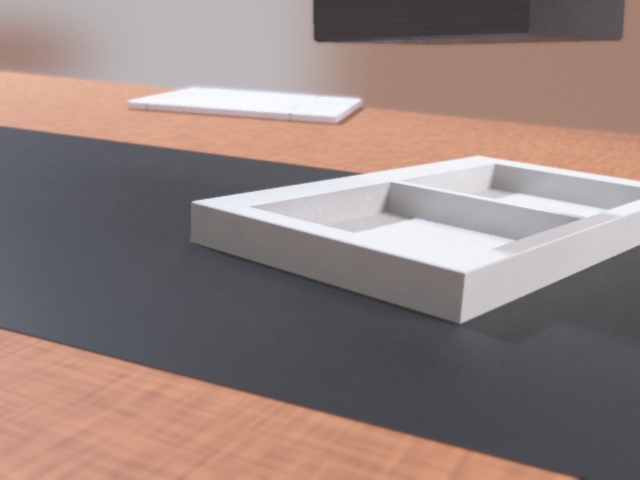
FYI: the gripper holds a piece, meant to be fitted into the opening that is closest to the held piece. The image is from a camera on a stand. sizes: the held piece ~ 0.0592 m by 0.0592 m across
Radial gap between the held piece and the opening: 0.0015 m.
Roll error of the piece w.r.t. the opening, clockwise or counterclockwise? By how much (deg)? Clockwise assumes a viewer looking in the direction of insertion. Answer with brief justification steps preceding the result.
Across its lower end, its midline runs from (380, 43) to (578, 38)
Matched to the opening, that would run from (382, 43) to (576, 38)
So it's rolled about 2° counterclockwise
=> 2° counterclockwise
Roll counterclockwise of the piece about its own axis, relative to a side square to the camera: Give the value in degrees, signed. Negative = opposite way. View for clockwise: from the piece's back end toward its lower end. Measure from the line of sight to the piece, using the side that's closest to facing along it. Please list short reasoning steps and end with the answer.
Across its lower end, its midline runs from (380, 43) to (578, 38)
Square to the camera, that would run from (362, 42) to (585, 40)
So it's rolled about 28° clockwise
=> -28
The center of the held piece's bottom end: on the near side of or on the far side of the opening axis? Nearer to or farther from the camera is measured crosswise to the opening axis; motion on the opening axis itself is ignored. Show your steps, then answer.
Lower end at (471, 41), opening at (418, 212)
Gap along the axis ≈ 43.6 mm
Pushed straight in, it lands at (455, 203)
Its miss has a component of 12.4 px to the far side
Scale that way ≈ 0.75 px/mm
Offset = 12.4 / 0.75 = 16.5 mm
=> Far side
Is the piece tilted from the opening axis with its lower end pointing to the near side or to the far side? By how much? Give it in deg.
2° to the near side
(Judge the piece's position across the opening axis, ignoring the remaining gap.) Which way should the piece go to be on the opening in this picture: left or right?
left
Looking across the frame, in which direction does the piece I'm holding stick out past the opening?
To the right.
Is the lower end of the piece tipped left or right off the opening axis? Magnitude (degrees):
4° right
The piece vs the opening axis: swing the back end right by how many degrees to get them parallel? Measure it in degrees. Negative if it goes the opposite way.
4
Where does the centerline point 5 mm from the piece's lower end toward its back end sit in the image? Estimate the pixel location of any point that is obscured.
(471, 22)
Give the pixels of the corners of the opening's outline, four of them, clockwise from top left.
(247, 206), (390, 181), (582, 218), (459, 259)
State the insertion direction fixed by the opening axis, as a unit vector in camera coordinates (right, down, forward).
[-0.05, 0.97, 0.25]
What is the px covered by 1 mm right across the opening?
3.9
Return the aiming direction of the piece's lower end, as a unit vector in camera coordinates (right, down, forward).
[0.01, 0.98, 0.21]
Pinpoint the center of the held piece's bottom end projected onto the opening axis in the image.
(433, 39)
